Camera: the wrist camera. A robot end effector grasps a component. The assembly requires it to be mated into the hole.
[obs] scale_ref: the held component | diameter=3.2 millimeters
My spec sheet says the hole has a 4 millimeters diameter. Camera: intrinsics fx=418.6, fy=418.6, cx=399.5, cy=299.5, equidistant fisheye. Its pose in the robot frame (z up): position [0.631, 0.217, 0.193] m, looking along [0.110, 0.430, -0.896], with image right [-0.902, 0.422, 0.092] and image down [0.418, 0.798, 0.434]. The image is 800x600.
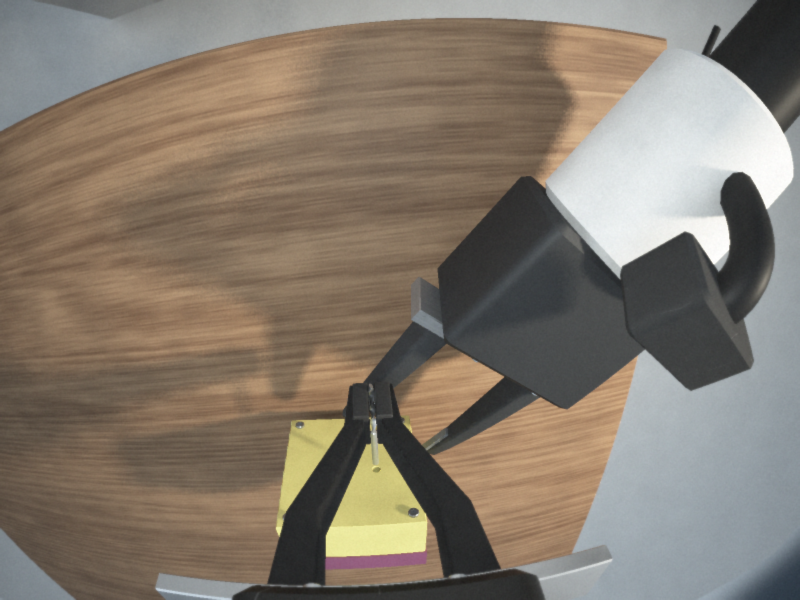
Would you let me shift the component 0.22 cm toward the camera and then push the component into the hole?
No. That move goes the wrong way. Move the component 0.22 cm away from the camera. Then guide it straight in.

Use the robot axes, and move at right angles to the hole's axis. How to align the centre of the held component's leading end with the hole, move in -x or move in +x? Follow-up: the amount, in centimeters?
-x, 0.01 cm

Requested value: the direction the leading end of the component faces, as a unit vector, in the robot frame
[0.42, 0.91, 0.00]

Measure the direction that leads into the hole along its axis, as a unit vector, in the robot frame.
[0.42, 0.91, 0.00]

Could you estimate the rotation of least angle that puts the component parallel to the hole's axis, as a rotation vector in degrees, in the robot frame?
[0, 0, 0]
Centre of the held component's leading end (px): (375, 463)
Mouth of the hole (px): (376, 469)
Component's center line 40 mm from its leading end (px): (371, 400)
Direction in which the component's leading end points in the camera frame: [0.01, 0.90, 0.44]

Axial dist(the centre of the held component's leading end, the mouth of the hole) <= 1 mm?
No
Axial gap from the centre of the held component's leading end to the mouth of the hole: 0.71 cm
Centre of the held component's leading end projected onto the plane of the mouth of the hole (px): (376, 472)
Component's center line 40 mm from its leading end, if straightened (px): (371, 400)
